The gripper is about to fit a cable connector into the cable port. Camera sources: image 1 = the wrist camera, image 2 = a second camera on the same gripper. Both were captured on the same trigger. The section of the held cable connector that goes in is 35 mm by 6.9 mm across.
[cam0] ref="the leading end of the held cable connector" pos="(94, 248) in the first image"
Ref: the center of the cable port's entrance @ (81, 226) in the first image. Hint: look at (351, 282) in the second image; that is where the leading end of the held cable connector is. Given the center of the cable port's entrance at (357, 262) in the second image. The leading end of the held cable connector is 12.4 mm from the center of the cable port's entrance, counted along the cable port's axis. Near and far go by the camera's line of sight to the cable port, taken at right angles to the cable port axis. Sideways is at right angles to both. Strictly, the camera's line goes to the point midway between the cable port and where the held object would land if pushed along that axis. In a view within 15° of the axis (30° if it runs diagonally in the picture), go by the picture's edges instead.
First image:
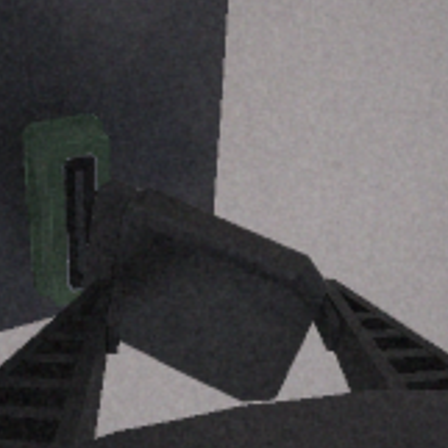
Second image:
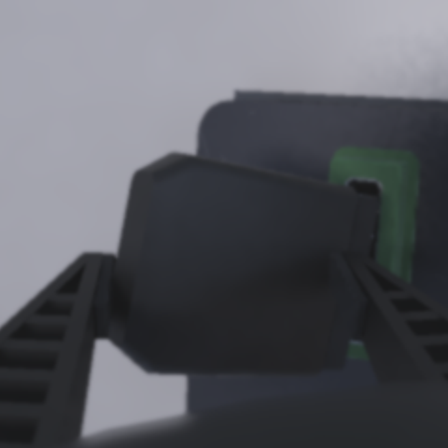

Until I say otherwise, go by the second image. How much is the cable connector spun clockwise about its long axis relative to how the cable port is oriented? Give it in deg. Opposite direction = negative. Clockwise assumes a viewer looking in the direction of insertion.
1
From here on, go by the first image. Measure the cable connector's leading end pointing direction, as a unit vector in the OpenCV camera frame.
[-0.88, -0.38, 0.29]
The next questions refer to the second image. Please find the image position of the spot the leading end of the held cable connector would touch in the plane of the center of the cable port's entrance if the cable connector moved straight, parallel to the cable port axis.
(368, 269)
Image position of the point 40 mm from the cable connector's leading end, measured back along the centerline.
(175, 264)
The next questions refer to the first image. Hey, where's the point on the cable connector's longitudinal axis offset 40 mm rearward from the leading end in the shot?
(261, 328)
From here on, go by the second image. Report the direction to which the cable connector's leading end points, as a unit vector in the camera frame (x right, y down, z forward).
[0.87, 0.19, 0.45]
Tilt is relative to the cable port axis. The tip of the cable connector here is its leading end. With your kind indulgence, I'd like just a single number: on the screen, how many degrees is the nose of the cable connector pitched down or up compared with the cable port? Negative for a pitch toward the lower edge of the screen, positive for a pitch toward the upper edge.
-12°
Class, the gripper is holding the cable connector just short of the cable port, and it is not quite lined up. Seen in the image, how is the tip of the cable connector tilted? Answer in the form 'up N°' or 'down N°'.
down 12°
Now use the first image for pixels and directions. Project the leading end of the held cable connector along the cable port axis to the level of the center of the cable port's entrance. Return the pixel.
(71, 223)
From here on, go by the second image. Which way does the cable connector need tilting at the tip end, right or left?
Left
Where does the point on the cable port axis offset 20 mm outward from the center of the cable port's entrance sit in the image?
(328, 284)
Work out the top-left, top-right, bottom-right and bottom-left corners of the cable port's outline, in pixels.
(346, 178), (381, 181), (367, 343), (334, 337)
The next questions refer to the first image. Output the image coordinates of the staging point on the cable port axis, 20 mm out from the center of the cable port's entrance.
(120, 267)
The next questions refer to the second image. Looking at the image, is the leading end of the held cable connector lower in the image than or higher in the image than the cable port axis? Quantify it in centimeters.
Lower, 0.13 cm
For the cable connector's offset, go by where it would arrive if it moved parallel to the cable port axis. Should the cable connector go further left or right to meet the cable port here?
left
